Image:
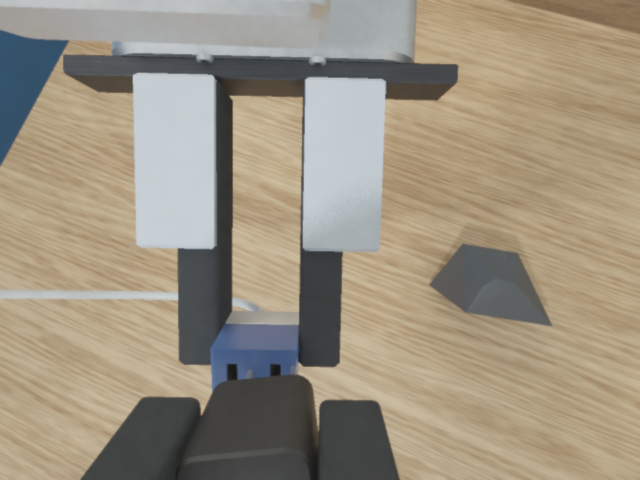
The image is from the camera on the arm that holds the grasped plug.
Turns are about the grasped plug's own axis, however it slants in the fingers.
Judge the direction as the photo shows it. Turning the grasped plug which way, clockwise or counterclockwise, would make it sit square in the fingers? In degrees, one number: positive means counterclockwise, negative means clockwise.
-7

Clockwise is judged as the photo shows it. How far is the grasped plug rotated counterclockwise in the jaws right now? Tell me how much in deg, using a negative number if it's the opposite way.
7

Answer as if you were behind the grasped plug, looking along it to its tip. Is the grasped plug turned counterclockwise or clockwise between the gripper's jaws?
Counterclockwise

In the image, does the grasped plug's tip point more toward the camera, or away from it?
Away
